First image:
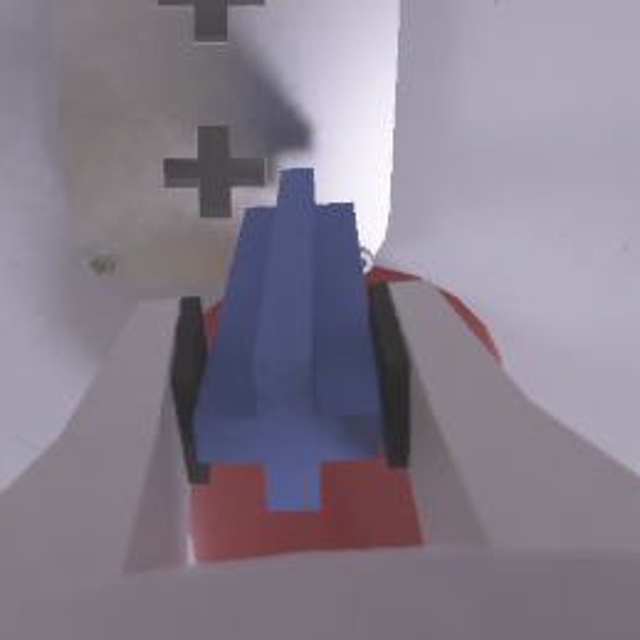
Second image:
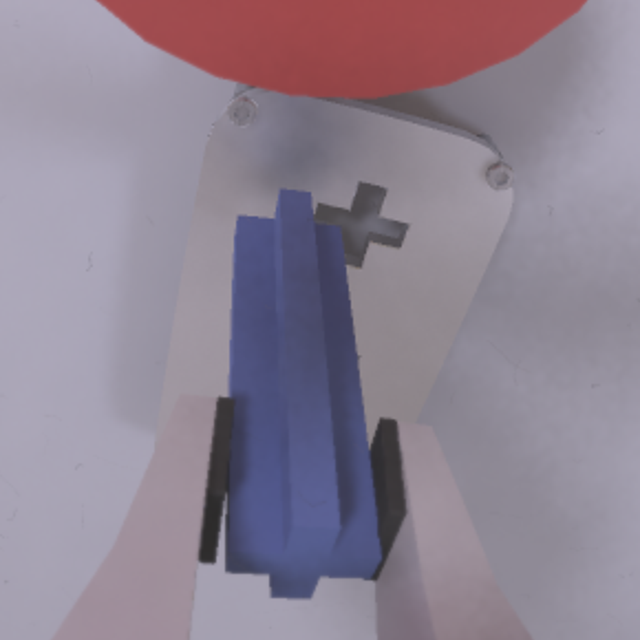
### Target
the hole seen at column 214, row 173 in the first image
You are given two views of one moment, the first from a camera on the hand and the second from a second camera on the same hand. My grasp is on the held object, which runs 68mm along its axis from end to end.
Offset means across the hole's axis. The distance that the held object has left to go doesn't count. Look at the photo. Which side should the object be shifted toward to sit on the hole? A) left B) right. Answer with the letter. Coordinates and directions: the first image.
A
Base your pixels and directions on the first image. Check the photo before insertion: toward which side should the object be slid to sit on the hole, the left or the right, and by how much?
The left, 15.7 mm
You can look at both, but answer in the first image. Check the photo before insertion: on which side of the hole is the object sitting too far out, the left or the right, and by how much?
The right, 15.7 mm
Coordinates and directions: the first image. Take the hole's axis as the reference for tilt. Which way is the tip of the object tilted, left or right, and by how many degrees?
Right, 4 degrees
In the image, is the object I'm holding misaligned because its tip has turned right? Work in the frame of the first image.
Yes
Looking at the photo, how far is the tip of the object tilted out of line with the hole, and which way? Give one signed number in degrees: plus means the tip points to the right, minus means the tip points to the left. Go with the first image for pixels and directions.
4°
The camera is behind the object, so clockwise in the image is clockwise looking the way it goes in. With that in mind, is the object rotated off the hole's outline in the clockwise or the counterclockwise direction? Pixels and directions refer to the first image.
It's rotated off in the counterclockwise direction.
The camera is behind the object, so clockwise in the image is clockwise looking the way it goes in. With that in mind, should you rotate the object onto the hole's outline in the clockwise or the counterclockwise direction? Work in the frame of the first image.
Rotate it in the clockwise direction.
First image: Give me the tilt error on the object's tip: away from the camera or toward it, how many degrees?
Away from the camera, 8°
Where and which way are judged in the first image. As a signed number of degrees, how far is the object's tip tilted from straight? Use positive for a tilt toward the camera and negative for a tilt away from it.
-8°
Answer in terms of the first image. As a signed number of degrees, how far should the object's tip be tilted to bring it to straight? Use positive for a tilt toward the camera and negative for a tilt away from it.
+8°
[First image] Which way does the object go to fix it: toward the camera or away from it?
Toward the camera, 2.8 mm.
